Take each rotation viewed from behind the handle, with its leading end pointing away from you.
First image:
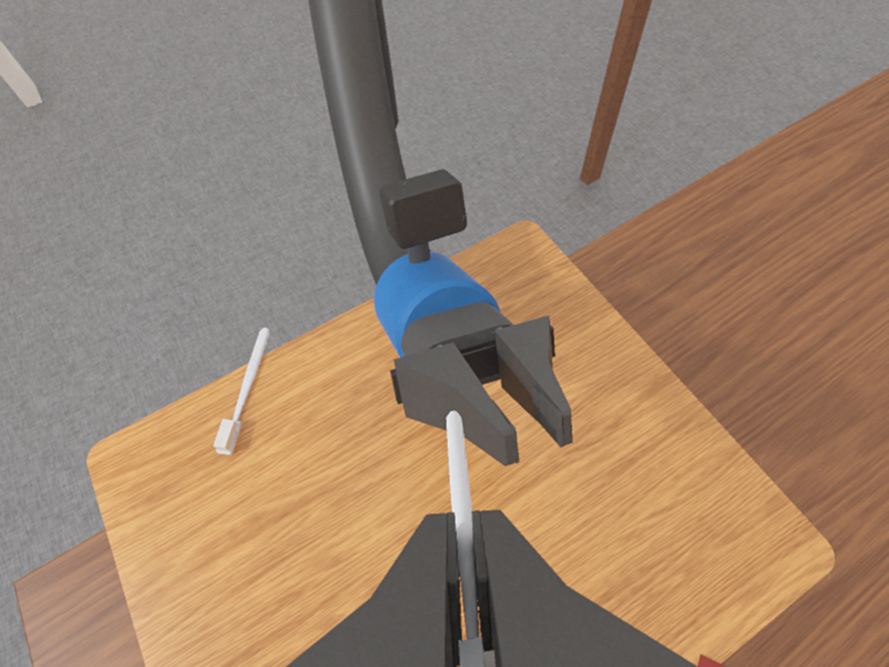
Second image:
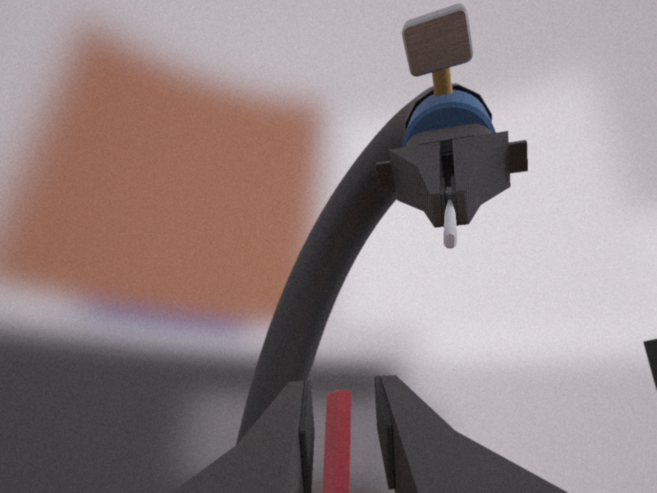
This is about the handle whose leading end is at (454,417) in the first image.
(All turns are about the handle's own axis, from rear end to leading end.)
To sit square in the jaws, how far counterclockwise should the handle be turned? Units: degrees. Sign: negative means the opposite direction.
-6
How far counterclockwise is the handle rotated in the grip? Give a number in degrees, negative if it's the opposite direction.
6
